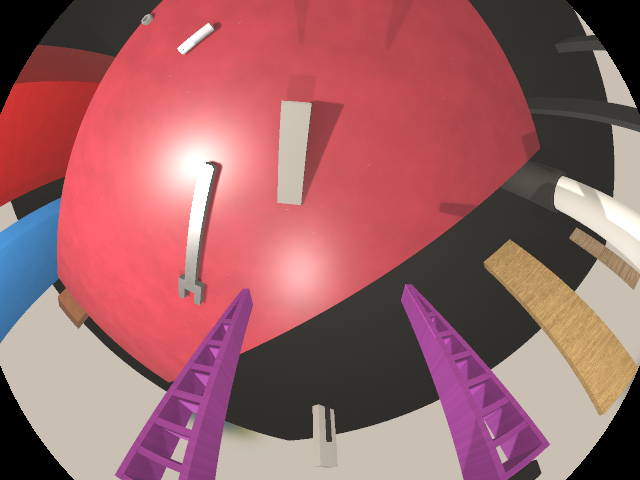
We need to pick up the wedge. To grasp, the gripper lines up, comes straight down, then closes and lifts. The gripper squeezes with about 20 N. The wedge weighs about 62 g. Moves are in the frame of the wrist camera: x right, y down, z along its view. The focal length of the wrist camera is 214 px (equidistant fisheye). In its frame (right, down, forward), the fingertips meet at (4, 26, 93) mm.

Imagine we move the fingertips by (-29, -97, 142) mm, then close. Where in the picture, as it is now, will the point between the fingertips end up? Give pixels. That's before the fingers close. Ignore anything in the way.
(297, 176)

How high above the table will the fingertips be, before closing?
5 mm

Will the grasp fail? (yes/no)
no
